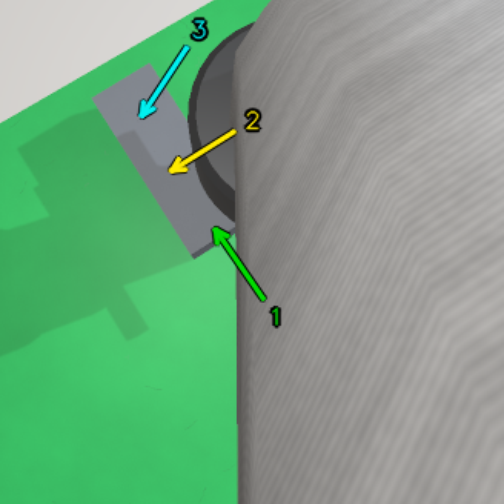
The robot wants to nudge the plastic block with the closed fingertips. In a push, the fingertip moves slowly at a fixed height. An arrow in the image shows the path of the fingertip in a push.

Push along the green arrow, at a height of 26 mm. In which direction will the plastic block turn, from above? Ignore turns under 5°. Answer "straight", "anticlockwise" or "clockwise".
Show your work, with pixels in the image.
The push goes from (263, 298) to (215, 229).
In the image, it goes mostly up.
The center of mass is at (172, 165).
The push's line passes through the center of mass.
Pushing up, through the center of mass, slides it with almost no turn.
Answer: straight
